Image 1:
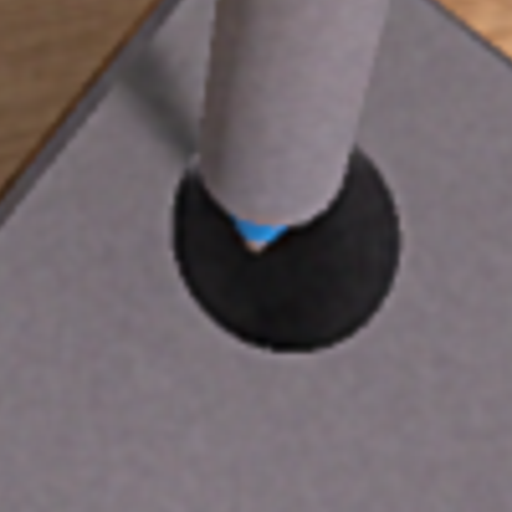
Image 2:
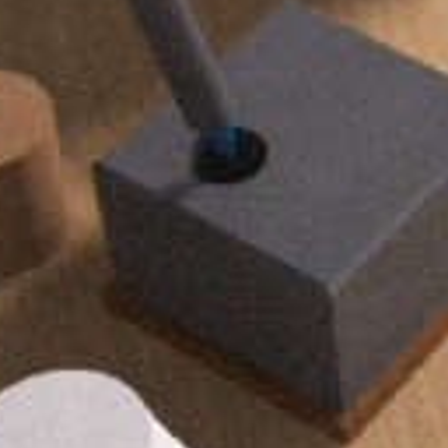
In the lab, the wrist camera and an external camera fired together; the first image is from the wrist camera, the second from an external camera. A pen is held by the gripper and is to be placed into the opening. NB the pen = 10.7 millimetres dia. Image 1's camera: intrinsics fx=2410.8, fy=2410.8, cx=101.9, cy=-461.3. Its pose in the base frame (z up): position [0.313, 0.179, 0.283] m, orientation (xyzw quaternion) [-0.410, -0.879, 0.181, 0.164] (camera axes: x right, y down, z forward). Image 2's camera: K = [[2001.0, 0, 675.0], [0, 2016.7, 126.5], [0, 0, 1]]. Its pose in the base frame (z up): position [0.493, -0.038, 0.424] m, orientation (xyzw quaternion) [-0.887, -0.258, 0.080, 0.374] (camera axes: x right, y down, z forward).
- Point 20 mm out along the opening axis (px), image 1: (344, 175)
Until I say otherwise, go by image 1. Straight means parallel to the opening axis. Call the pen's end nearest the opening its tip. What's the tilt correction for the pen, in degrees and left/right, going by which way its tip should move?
7° left
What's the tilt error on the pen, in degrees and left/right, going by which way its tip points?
7° right
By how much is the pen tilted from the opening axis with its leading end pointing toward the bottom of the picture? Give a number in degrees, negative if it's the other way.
9
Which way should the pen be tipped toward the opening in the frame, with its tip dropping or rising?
rising
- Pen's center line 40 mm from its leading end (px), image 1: (297, 19)
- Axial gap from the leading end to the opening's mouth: 1.1 mm
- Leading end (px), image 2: (231, 160)
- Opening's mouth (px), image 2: (227, 155)
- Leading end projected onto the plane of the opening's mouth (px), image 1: (251, 245)
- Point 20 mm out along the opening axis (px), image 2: (217, 91)
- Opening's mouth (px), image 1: (286, 231)
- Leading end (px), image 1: (254, 242)
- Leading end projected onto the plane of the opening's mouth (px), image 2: (231, 164)
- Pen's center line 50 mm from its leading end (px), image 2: (164, 17)
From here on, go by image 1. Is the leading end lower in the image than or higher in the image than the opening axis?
Lower
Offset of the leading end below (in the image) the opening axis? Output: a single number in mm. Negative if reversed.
1.1
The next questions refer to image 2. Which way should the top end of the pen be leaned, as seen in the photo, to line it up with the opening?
Right
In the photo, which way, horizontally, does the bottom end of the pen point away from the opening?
Right
